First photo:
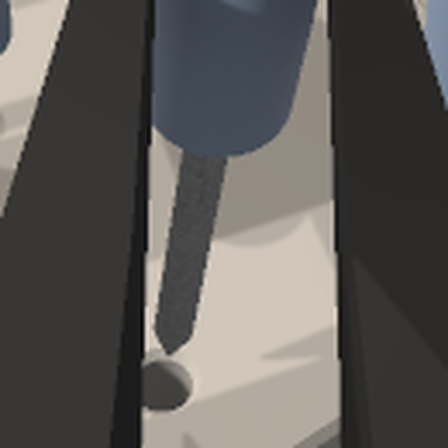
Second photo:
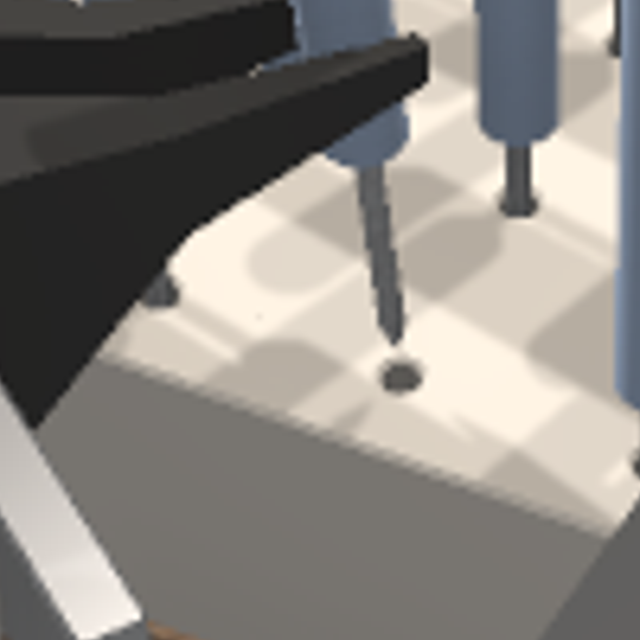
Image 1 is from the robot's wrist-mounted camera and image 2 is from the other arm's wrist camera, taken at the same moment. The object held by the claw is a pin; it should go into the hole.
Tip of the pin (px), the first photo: (169, 353)
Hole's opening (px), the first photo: (163, 381)
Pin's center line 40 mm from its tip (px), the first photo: (223, 49)
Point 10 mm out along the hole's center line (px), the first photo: (158, 306)
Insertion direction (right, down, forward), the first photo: [0.00, 0.71, 0.71]
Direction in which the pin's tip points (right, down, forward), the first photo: [-0.11, 0.61, 0.78]
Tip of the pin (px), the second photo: (396, 348)
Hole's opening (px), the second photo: (401, 375)
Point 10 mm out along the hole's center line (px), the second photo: (398, 308)
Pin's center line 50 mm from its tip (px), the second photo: (347, 33)
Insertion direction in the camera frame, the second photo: [0.01, 0.71, 0.70]
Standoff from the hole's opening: 0.50 cm
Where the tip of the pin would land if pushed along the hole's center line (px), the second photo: (397, 381)
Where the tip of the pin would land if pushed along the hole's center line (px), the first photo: (170, 389)
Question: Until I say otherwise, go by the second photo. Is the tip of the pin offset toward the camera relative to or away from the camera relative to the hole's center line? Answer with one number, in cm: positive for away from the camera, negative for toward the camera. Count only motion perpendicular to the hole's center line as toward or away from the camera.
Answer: -0.09
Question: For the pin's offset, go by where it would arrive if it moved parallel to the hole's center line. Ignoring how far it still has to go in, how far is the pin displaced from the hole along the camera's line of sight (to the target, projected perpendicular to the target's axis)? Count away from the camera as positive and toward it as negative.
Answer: -0.9 mm
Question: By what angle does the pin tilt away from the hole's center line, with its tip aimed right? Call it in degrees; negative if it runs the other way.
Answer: +4
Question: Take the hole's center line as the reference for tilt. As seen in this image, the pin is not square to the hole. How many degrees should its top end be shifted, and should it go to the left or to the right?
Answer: 4 degrees, to the right
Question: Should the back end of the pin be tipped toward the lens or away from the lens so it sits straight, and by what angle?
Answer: Away from the lens, 9°
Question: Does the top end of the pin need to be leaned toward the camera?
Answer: No
